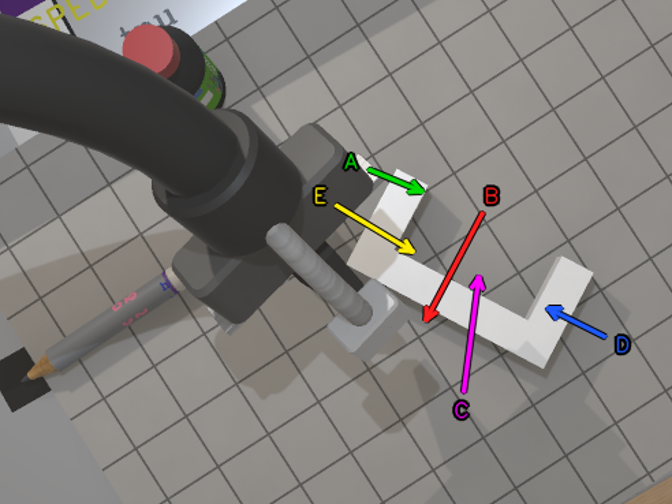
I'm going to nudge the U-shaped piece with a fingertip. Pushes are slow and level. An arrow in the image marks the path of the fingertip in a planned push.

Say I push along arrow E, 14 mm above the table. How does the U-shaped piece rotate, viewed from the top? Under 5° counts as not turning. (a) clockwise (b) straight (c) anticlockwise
b

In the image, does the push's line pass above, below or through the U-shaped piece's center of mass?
Through it

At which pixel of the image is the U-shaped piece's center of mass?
(461, 281)
